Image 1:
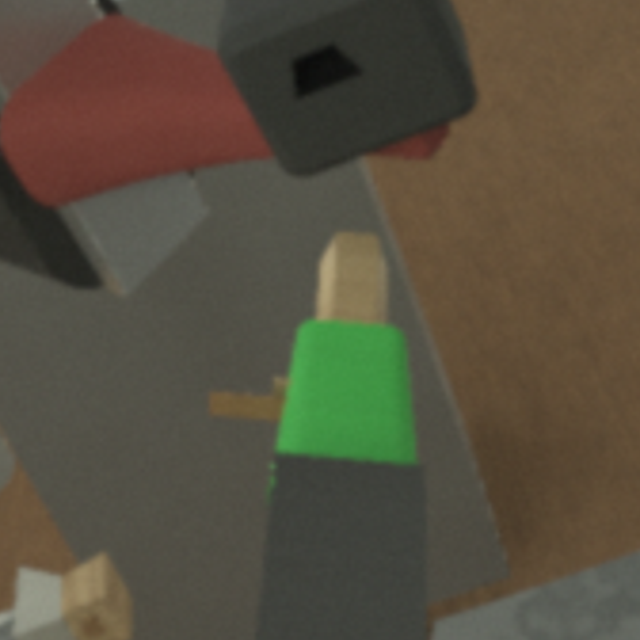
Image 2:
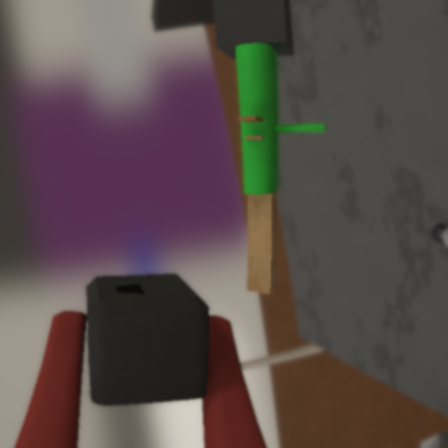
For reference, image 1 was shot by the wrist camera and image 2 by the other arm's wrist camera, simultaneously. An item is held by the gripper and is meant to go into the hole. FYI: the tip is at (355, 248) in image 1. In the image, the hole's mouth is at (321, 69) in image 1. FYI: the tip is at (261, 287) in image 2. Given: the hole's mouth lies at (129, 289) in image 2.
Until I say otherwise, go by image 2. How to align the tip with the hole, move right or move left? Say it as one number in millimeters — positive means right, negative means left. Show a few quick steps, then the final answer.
Tip at (261, 287), hole at (129, 289)
Gap along the axis ≈ 0.3 mm
Pushed straight in, it lands at (261, 289)
Its miss has a component of 132.7 px right
Scale that way ≈ 6.08 px/mm
Offset = 132.7 / 6.08 = 21.8 mm
Answer: -21.8
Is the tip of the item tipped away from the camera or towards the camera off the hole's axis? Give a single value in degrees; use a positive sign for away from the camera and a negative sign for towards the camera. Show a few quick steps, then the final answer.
Tip at (261, 287)
30 mm back along its center line: (260, 102)
If it were straight, that would be at (260, 102)
The difference has a component of 1.4 px towards the camera
At about 1.1 px/mm, that's 1.4 / 1.1 = 1.3 mm
Its tail end leans asin(1.3 / 30) = 2° that way, so its tip points away from the camera
Answer: 2
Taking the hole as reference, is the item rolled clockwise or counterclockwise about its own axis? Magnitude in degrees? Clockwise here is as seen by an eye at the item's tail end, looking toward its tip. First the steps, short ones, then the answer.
Across its tip, its midline runs from (249, 287) to (273, 288)
Matched to the hole, that would run from (249, 288) to (272, 286)
So it's rolled about 29° clockwise
Answer: Clockwise, 29°
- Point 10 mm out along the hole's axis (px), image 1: (321, 117)
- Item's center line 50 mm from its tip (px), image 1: (338, 608)
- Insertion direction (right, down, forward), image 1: [0.04, -0.65, 0.76]
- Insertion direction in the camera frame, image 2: [0.02, 1.00, -0.01]
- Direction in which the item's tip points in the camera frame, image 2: [0.03, 1.00, 0.03]
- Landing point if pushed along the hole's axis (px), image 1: (355, 246)
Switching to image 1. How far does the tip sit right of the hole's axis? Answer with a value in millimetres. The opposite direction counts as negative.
3.2
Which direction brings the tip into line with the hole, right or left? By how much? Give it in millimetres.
Left, 3.2 mm
